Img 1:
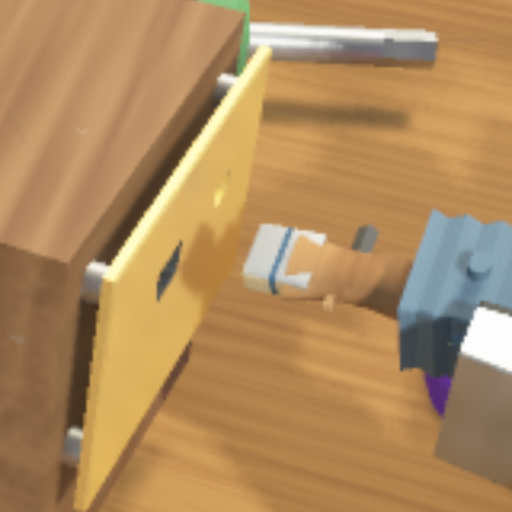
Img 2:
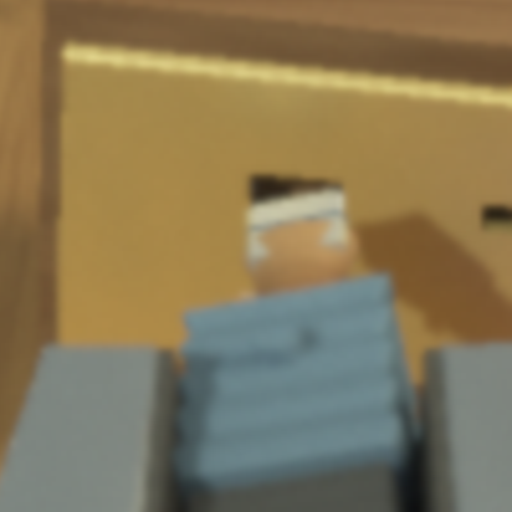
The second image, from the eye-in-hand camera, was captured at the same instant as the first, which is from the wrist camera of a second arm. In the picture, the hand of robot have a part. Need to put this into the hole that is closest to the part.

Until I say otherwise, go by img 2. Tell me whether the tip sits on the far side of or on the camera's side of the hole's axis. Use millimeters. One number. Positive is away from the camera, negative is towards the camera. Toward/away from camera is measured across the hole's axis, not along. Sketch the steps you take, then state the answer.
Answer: Img 2: tip at (300, 219), hole at (293, 199)
Img 1: tip at (253, 257), hole at (168, 272)
Let g be the gap along the axis, d the offset away from img 2's camera, and s the offset to the right in img 2
s ≈ 0.7 mm
In img 2 it looks 1.7 mm out along the axis: 0.63 g + 0.78 d = 1.7
In img 1 it looks 9.5 mm out along the axis: 0.98 g + 0.14 d + 0.15 s = 9.5
Solving: g = 10.5 mm, d = -6.3 mm
=> -6.3
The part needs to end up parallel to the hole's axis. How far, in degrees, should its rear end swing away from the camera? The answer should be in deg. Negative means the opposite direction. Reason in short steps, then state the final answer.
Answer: If it were straight, the part would be seen about 40° from end-on
It's seen about 33° from end-on
Its rear end leans 40 - 33 = 7° towards the camera, so its tip points away from the camera
=> 7
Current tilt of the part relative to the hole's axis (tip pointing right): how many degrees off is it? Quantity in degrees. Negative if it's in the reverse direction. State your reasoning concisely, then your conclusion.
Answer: Tip at (300, 219)
30 mm back along its center line: (303, 441)
If it were straight, that would be at (297, 475)
The difference has a component of 5.4 px right
At about 13.57 px/mm, that's 5.4 / 13.57 = 0.4 mm
Its rear end leans asin(0.4 / 30) = 1° that way, so its tip points left
=> -1
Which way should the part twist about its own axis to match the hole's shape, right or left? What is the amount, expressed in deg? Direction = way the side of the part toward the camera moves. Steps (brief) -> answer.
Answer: Across its tip, its midline runs from (254, 228) to (346, 210)
Matched to the hole, that would run from (253, 214) to (346, 223)
So it's rolled about 19° left
=> 19° right
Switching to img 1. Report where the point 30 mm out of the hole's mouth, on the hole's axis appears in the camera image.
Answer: (395, 342)
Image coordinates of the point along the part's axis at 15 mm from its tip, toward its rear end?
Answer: (371, 281)
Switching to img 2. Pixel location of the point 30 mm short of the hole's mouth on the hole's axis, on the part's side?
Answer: (289, 426)
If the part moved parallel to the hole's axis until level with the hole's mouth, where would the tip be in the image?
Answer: (301, 148)
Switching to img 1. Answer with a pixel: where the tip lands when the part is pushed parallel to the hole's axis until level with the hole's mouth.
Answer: (174, 234)
